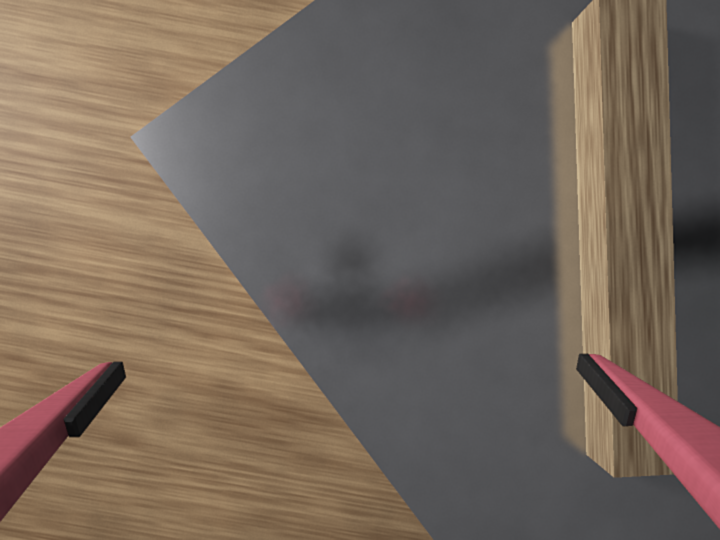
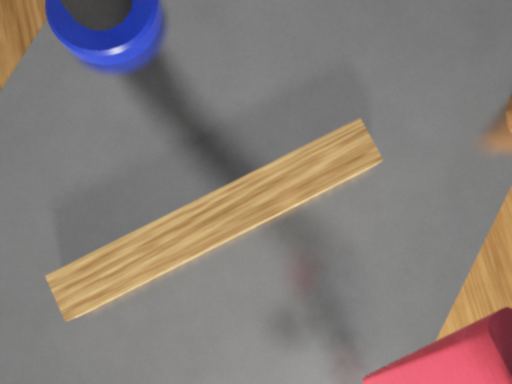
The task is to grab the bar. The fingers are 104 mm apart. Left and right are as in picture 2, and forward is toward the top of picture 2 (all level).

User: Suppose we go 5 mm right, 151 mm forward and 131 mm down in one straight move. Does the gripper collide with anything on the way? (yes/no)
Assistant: no
